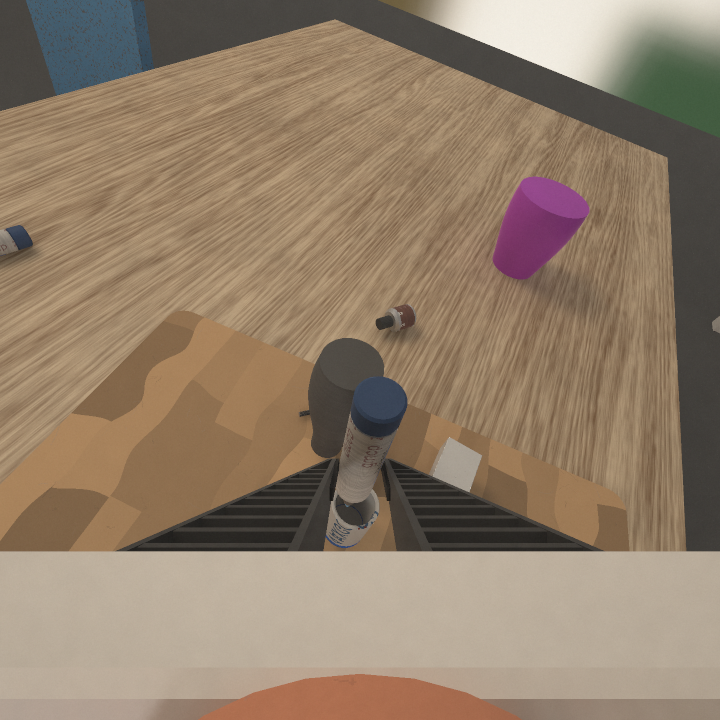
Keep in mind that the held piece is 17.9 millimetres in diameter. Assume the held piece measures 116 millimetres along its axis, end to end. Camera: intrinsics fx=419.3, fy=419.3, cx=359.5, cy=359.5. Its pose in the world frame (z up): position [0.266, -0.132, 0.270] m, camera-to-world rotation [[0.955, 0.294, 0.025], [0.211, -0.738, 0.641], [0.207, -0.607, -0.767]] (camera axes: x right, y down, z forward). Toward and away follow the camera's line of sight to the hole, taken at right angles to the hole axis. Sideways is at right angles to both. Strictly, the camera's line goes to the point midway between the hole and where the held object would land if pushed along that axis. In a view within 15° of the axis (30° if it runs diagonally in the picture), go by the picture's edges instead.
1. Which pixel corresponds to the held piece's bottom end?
[347, 505]
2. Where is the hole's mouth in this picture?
[355, 504]
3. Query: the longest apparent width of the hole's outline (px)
42
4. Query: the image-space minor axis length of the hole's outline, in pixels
39
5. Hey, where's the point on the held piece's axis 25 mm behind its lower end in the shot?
[351, 490]
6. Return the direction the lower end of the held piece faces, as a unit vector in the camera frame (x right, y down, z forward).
[-0.12, 0.58, 0.81]
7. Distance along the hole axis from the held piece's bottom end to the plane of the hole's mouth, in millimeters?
5.7 mm
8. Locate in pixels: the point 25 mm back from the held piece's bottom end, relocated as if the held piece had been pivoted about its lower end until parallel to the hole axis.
[356, 488]
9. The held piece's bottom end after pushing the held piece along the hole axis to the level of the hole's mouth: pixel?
[345, 508]
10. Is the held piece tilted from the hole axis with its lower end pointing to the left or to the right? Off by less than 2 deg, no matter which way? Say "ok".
Right
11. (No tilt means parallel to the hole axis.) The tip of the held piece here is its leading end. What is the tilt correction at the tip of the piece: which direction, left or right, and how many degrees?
Left, 3°
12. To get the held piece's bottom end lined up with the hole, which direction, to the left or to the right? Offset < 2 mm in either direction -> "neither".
Right
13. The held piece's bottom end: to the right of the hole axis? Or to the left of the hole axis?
Left
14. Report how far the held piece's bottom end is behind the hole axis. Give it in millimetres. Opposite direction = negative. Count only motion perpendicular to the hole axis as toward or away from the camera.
-5.5
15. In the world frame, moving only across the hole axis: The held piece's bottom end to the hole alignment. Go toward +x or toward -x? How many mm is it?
5.2 mm +x
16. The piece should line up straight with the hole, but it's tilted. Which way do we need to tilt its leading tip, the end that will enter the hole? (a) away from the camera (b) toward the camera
b
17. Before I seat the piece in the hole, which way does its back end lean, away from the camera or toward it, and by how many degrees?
Toward the camera, by 5 degrees.
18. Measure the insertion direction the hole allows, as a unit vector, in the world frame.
[0.00, 0.00, -1.00]
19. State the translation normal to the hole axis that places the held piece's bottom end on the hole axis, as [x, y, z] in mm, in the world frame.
[5.2, 4.2, 0.0]
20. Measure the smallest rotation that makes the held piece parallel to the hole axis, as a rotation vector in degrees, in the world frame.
[-4, 4, 0]
